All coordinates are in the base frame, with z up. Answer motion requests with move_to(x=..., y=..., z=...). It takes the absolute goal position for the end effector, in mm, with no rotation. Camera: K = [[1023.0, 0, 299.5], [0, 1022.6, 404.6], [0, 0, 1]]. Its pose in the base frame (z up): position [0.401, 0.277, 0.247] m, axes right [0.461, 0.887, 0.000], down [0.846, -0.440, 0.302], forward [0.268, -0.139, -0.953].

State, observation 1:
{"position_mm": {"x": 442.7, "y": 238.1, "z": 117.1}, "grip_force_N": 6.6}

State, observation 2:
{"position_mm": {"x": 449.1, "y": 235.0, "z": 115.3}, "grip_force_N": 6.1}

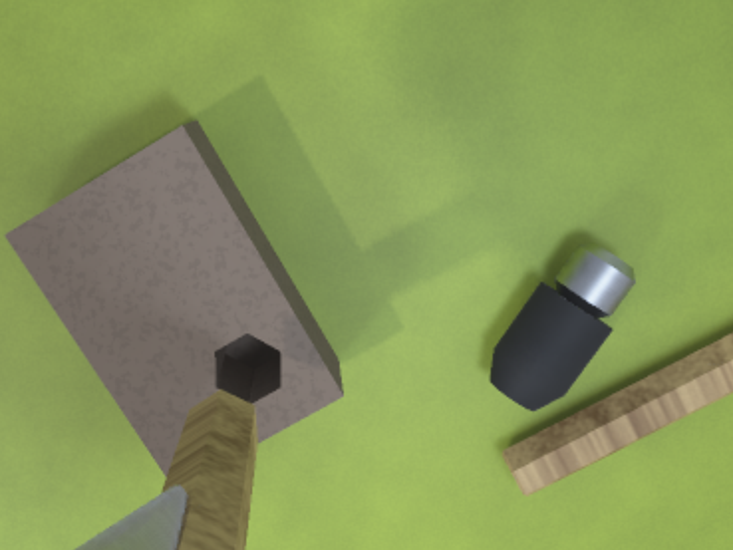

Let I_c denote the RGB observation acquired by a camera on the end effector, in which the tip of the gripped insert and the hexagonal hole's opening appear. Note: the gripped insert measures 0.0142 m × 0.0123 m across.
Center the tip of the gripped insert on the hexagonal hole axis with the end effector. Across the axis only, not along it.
move_to(x=449.2, y=238.3, z=115.3)
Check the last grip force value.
6.1 N
